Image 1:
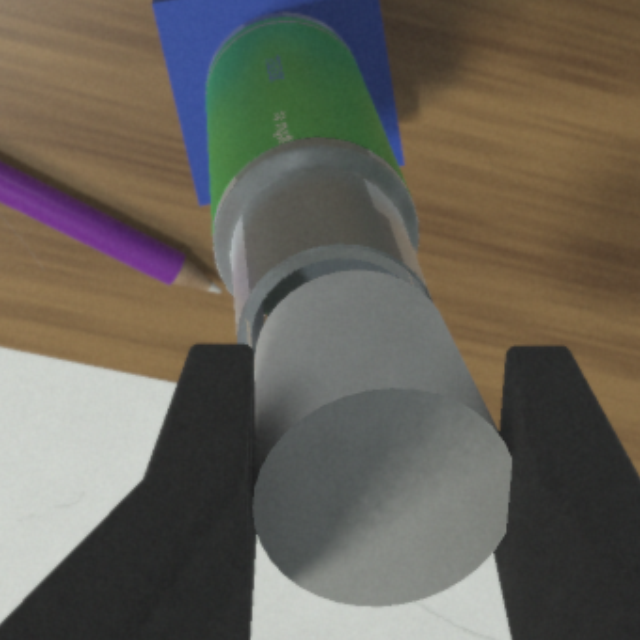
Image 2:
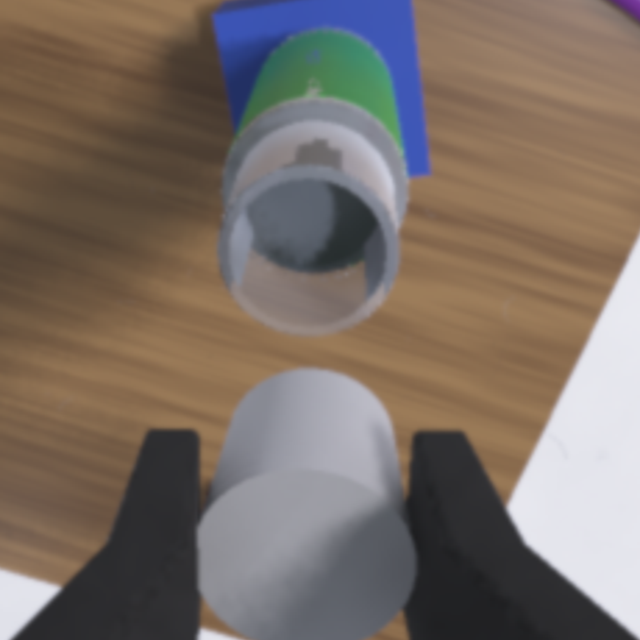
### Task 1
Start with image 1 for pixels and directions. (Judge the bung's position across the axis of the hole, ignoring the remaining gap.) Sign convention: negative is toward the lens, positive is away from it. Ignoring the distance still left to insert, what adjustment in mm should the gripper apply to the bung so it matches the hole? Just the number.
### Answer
14.3
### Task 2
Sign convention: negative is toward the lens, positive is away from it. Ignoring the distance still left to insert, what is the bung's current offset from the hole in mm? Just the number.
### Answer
-14.3
